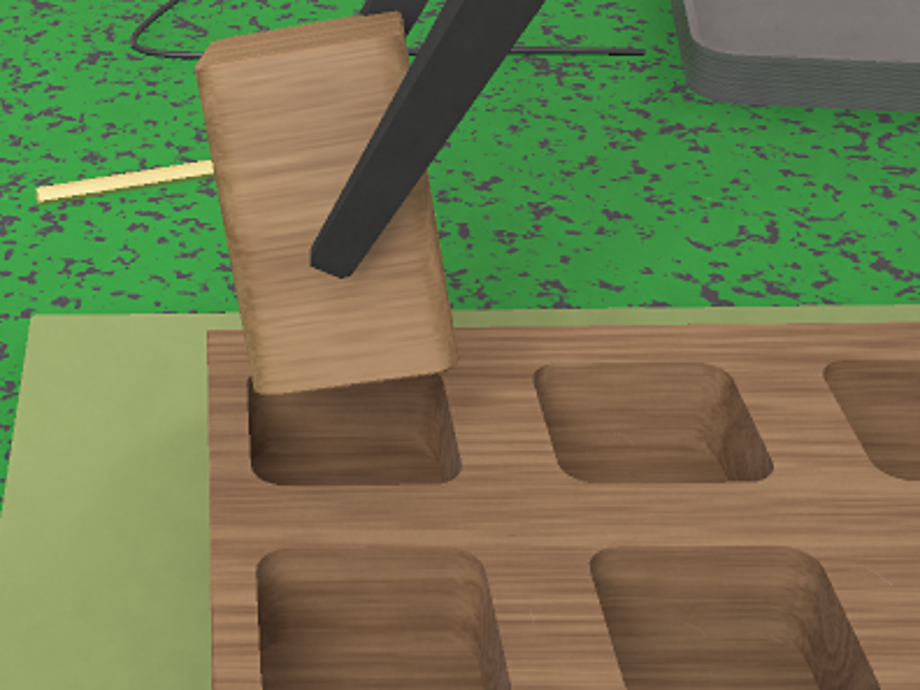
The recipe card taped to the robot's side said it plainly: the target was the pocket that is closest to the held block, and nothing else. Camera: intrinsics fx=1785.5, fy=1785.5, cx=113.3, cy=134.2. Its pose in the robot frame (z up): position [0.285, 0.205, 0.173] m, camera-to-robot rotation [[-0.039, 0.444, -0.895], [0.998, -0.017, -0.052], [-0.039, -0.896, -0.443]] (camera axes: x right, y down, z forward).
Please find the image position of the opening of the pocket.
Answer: (350, 422)
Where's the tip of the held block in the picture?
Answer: (356, 354)
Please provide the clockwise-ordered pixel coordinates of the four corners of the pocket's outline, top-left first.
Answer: (245, 366), (439, 364), (466, 484), (251, 486)
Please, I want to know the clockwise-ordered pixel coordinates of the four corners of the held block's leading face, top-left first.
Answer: (267, 339), (448, 313), (457, 371), (255, 399)
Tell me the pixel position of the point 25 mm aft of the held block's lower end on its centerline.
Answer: (332, 217)
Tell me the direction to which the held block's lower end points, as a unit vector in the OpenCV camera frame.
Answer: [0.19, 0.97, 0.16]
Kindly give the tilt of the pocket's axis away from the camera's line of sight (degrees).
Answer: 55
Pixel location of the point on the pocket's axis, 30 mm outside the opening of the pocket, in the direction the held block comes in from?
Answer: (353, 279)
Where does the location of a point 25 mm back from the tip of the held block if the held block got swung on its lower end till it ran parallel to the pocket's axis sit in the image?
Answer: (359, 230)
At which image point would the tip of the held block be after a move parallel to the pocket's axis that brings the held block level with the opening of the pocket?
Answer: (354, 426)
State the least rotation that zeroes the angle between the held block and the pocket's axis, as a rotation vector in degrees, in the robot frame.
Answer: [-10, 17, 0]
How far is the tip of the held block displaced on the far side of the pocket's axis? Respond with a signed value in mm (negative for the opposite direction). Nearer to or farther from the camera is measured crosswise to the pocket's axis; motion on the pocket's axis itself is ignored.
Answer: -1.3
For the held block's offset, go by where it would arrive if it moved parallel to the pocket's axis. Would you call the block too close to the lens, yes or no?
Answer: Yes
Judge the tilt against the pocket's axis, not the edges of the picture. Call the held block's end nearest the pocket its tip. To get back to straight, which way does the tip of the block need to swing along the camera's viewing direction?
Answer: Away from the camera
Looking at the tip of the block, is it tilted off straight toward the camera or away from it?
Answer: Toward
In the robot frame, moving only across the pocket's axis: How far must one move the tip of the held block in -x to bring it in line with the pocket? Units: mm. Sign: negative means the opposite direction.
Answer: 1.3
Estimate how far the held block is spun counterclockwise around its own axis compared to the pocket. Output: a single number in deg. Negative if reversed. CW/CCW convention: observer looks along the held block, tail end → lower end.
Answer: -4
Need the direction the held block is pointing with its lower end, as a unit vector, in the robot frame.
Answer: [0.28, 0.16, -0.95]
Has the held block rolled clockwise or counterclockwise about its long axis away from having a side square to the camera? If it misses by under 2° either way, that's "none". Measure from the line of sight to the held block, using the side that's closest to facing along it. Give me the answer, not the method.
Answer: Clockwise
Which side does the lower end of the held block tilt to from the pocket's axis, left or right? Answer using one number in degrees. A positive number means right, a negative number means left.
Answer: 11
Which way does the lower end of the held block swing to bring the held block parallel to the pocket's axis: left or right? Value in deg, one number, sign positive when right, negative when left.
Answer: -11
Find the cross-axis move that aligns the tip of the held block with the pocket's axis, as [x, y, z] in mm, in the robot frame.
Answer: [-1.3, -0.7, 0.0]
